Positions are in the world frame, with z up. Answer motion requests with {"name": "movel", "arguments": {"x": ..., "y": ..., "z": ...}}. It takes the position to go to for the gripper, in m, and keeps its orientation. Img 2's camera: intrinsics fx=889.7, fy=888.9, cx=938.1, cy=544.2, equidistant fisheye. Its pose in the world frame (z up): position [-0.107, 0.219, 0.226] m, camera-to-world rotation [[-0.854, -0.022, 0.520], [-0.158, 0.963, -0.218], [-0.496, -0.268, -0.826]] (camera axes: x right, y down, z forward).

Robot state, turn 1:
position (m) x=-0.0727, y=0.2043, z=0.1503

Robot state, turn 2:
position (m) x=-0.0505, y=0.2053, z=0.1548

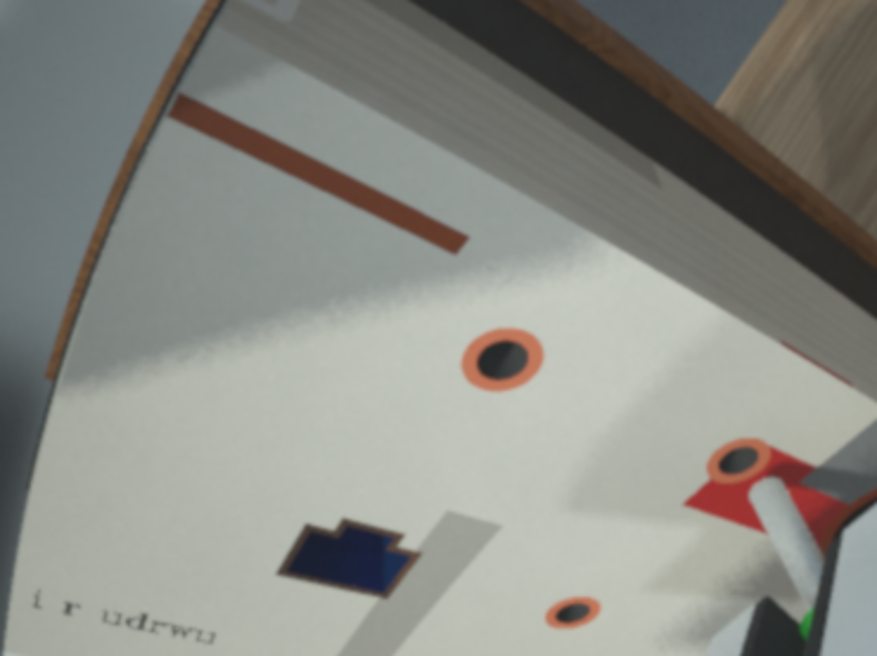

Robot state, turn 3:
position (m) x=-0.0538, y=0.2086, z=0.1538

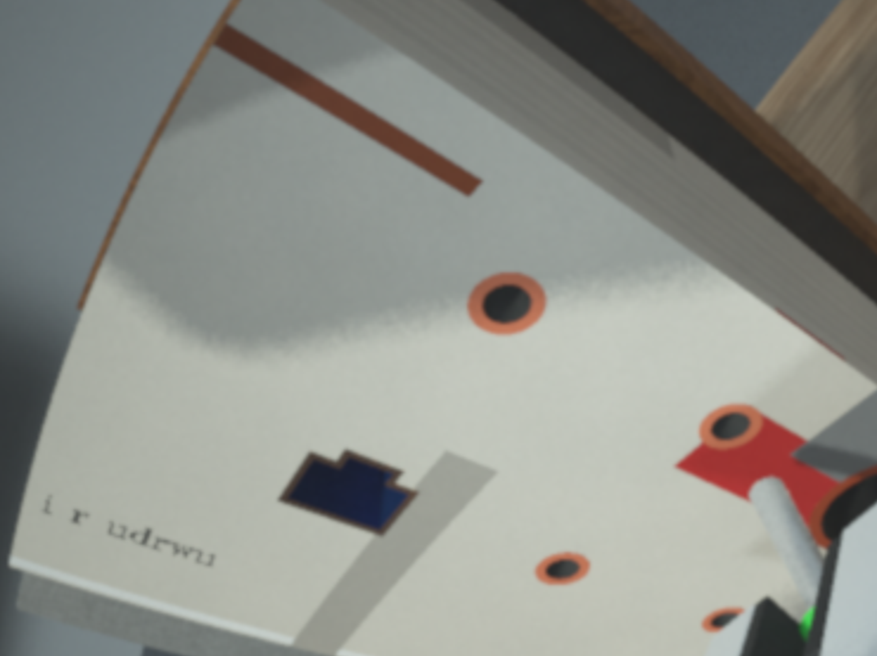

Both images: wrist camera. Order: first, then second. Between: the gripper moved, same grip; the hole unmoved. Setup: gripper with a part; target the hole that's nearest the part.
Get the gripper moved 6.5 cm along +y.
{"name": "movel", "arguments": {"x": -0.0538, "y": 0.2736, "z": 0.1538}}
